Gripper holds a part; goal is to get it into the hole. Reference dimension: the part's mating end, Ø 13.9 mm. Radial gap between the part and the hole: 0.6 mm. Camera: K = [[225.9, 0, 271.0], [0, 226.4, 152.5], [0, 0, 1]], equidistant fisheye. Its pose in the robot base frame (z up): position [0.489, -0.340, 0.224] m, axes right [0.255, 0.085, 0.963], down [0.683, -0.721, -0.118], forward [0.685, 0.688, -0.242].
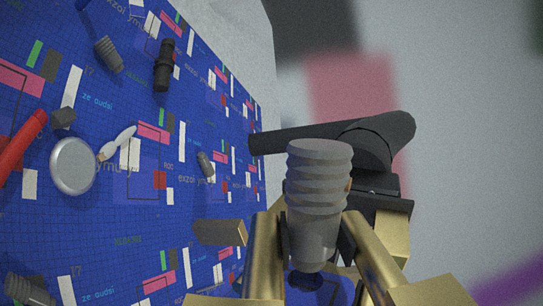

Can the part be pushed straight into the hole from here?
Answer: Yes. It's lined up and straight, so push it straight in.
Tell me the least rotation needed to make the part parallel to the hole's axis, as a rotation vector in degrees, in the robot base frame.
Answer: [0, 0, 0]
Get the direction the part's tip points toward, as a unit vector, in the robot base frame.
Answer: [0.82, -0.54, -0.19]
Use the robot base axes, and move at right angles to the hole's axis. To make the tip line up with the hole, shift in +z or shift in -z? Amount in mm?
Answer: 0.0 mm
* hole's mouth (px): (305, 279)
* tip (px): (308, 261)
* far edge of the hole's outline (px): (307, 267)
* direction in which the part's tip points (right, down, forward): [-0.02, 0.97, 0.24]
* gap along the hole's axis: 10.1 mm
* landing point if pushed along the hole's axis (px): (305, 279)
